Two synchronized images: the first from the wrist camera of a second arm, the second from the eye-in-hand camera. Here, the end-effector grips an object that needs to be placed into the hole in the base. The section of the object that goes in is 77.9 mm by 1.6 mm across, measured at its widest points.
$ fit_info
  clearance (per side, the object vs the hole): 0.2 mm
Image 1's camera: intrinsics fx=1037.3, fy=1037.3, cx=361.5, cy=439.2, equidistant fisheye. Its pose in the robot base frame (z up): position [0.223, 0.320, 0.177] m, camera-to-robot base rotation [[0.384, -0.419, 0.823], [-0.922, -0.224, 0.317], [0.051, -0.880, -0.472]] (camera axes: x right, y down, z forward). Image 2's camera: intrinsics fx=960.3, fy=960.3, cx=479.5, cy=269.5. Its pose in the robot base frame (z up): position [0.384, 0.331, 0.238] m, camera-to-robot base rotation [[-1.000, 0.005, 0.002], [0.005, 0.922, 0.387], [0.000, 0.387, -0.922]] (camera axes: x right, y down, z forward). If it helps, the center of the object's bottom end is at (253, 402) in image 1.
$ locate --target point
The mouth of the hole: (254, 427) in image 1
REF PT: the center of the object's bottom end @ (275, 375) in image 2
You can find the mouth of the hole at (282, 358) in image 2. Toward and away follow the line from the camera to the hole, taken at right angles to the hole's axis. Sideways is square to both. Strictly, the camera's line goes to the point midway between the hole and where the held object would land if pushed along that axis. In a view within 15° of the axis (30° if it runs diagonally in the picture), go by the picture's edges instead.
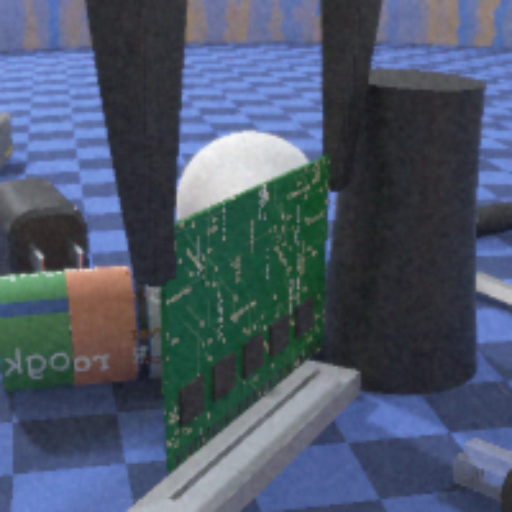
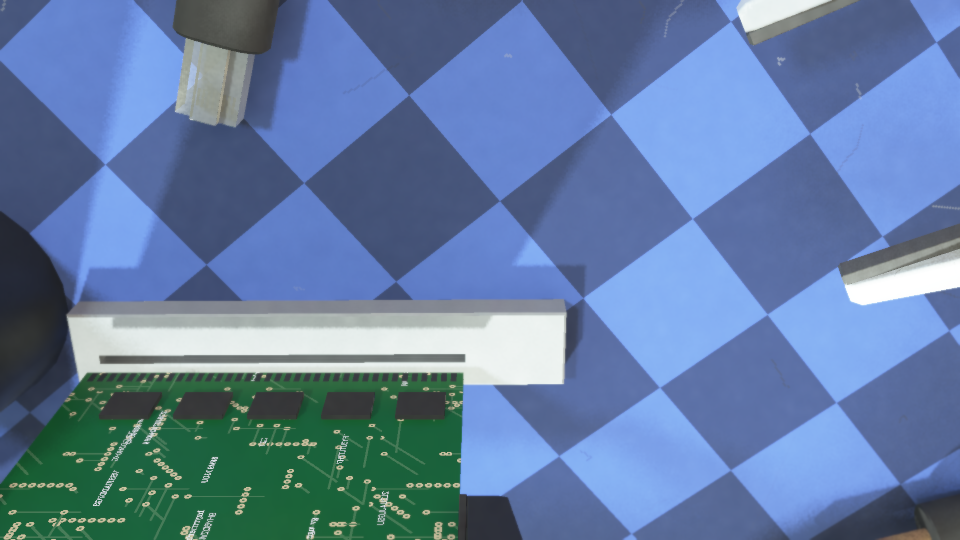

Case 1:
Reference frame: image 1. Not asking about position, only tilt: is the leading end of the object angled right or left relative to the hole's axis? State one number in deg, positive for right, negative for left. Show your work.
Leading end at (253, 402)
50 mm back along its center line: (255, 206)
If it were straight, that would be at (255, 206)
The difference has a component of 0.0 px left
At about 4.37 px/mm, that's 0.0 / 4.37 = 0.0 mm
Its rear end leans asin(0.0 / 50) = 0° that way
So: 0
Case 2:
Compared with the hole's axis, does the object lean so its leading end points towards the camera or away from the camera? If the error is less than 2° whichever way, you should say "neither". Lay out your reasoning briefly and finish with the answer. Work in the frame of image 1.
If it were straight, the object would be seen about 64° from end-on
It's seen about 64° from end-on
Its rear end leans 64 - 64 = 0°
So: neither
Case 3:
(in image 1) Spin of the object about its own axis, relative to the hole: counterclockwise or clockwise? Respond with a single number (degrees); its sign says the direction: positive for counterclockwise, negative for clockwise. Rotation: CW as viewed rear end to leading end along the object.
0
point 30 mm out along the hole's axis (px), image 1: (254, 315)
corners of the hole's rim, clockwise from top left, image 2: (104, 355), (459, 353), (459, 362), (106, 363)
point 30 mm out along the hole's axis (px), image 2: (251, 435)
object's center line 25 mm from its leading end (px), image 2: (249, 441)
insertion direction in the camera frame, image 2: [0.00, -0.39, 0.92]
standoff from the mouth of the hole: 6.9 mm
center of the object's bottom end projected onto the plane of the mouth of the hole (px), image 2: (282, 359)
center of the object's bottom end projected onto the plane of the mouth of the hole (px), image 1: (253, 427)
